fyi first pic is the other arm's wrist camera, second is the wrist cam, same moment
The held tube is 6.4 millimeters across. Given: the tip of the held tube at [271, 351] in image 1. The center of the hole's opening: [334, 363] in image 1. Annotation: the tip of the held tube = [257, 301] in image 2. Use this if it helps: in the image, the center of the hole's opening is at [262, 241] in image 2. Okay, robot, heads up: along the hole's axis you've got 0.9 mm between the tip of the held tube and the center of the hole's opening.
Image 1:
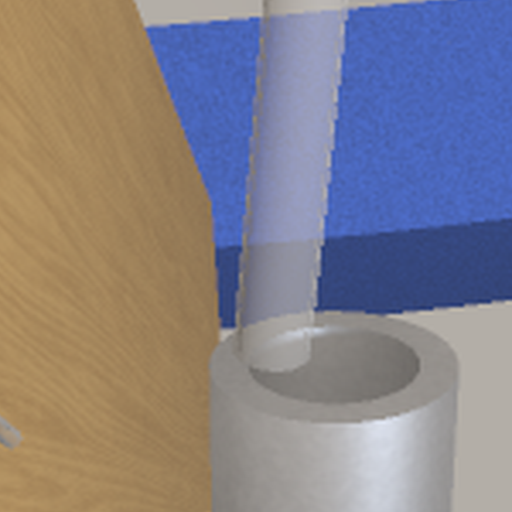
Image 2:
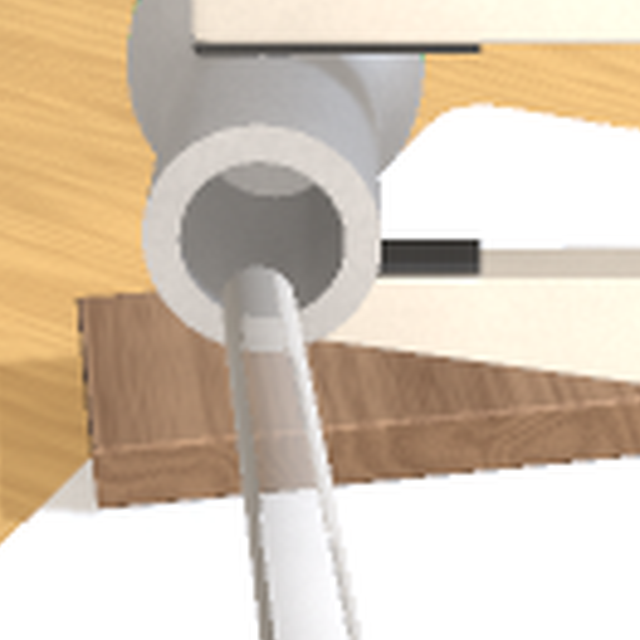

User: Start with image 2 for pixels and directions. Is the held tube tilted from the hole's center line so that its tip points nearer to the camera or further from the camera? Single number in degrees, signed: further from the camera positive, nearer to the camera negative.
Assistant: 5
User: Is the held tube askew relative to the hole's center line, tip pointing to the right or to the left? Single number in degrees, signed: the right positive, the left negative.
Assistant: -4
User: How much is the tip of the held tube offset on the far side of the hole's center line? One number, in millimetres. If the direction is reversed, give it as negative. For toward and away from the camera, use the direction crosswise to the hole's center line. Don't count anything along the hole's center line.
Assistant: 5.2
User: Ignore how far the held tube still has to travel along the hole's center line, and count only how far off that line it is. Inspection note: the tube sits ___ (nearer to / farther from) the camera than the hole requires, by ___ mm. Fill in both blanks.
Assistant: Farther from, 5.2 mm
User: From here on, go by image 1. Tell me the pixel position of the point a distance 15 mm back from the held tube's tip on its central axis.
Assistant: [287, 193]
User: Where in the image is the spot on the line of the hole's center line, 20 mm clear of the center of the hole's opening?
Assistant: [337, 141]
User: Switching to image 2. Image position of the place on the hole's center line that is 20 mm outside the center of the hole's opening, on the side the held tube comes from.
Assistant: [255, 336]
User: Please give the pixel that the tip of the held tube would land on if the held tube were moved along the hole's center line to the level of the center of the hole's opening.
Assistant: [258, 297]
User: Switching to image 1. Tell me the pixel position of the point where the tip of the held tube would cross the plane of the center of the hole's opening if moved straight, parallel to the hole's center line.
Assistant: [271, 360]
